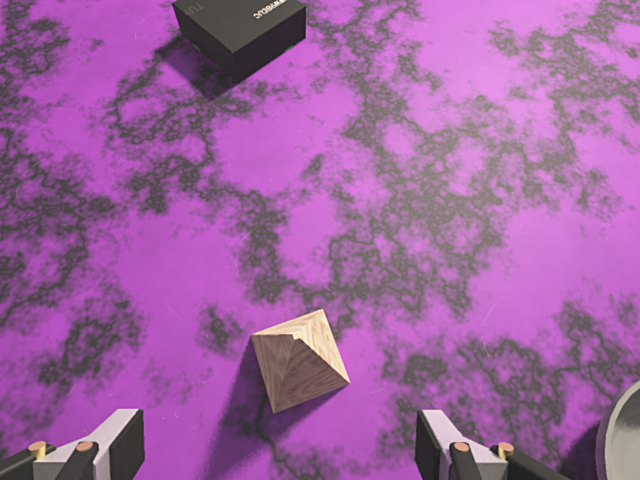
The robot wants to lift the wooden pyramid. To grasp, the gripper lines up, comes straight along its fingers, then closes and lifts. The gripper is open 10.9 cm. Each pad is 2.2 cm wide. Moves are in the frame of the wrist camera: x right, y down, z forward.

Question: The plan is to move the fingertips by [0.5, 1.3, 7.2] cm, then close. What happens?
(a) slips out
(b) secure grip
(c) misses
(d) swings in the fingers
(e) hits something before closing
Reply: a

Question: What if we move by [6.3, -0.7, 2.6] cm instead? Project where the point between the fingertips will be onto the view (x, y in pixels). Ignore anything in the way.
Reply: [420, 392]

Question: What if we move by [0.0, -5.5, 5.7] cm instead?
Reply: [291, 283]

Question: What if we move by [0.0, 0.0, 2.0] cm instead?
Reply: [286, 413]

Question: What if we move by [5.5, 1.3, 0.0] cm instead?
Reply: [418, 467]

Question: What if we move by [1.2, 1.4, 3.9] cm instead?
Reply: [312, 423]

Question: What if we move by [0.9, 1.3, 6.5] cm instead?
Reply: [309, 400]
